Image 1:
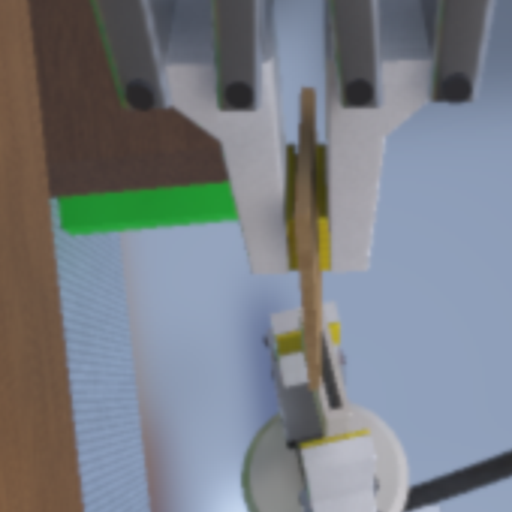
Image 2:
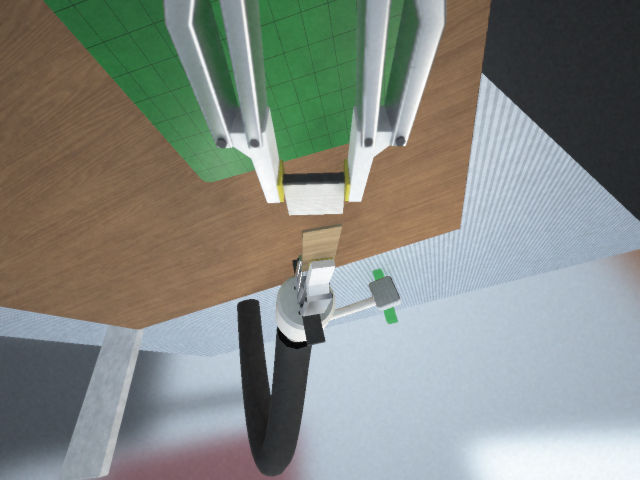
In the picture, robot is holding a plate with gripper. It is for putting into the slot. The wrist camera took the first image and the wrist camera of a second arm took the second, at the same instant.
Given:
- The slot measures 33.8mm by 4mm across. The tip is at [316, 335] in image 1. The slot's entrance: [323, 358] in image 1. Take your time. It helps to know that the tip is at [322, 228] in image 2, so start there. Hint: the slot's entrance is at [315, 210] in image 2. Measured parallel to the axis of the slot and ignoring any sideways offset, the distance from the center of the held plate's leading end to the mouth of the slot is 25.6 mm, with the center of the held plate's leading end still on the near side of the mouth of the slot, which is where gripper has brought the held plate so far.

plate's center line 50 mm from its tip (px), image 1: [308, 211]
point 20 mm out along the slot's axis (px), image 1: [323, 329]
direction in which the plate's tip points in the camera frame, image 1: [0.00, 0.45, 0.89]
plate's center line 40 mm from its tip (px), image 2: [319, 253]
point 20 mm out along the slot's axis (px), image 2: [317, 227]
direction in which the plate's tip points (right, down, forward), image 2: [0.08, -0.55, -0.83]
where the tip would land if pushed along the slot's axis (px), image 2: [321, 206]
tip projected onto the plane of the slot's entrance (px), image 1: [317, 372]

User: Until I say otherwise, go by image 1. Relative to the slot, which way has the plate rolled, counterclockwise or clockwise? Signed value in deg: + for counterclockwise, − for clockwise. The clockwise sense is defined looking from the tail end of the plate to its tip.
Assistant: -14.2

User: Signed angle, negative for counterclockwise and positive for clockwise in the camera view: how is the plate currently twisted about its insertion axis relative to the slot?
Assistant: 14.2°

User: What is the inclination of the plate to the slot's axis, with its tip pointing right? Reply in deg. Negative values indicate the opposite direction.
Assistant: 0.6

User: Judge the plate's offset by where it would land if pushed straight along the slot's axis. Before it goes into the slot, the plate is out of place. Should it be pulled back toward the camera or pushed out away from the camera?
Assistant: Pushed out

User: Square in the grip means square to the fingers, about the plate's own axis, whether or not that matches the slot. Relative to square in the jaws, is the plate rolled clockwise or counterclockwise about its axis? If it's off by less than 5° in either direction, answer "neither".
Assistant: neither

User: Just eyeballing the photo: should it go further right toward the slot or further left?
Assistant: It should go further right.

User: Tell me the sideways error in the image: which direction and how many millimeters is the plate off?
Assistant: Left, 2.0 mm

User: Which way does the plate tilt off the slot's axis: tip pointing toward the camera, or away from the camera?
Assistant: toward

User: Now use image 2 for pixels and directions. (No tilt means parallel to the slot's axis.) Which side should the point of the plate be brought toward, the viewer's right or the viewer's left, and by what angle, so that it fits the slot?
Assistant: The viewer's left, 5.8°

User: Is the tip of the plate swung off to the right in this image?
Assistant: Yes.
